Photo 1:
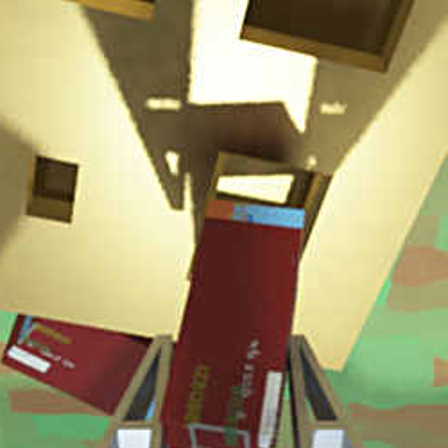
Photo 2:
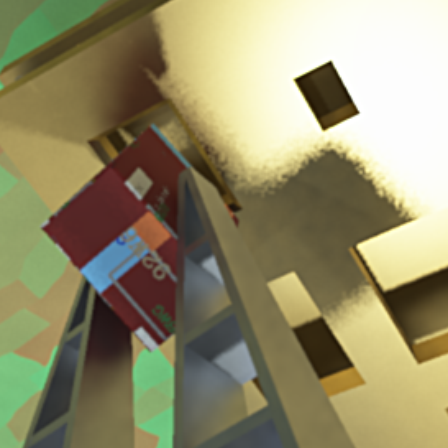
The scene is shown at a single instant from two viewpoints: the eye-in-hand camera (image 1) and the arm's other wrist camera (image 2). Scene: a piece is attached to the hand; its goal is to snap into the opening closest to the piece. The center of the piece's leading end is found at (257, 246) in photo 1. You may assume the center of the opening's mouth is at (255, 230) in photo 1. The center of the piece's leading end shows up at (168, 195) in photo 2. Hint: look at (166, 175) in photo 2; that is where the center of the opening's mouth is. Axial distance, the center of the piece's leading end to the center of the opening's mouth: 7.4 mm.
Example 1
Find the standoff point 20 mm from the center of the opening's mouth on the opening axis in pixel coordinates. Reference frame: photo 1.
(255, 290)
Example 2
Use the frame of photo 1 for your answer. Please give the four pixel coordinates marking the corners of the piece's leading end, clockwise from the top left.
(211, 199), (302, 210), (296, 287), (218, 277)
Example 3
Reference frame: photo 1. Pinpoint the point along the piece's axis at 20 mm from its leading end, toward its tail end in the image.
(242, 326)
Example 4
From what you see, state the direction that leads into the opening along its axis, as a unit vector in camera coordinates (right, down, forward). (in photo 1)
[0.03, -0.62, 0.79]
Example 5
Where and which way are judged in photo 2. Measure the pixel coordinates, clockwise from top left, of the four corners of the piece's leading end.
(101, 171), (153, 125), (236, 218), (182, 263)
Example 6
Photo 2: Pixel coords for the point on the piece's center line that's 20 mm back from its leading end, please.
(155, 217)
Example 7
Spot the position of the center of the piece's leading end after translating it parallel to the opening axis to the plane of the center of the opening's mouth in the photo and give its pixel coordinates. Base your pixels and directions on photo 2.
(169, 179)
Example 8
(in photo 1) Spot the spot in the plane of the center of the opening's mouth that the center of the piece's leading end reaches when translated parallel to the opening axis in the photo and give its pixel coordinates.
(257, 225)
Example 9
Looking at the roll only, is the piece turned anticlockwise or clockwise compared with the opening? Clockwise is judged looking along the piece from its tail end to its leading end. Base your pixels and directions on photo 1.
anticlockwise
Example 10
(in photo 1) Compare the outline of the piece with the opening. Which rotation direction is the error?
Counterclockwise
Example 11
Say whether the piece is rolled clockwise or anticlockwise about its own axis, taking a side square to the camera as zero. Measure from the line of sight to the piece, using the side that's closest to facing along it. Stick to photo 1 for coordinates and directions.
anticlockwise
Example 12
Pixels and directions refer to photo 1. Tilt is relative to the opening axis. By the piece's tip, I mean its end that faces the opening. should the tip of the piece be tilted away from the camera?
yes
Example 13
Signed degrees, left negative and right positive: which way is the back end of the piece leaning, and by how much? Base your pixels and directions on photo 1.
-8.4°
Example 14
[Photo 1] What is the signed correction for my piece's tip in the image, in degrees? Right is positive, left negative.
-8.4°
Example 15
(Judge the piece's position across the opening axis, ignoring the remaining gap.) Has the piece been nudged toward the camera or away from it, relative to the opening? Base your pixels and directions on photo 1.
Toward it
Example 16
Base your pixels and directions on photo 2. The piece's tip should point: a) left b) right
a
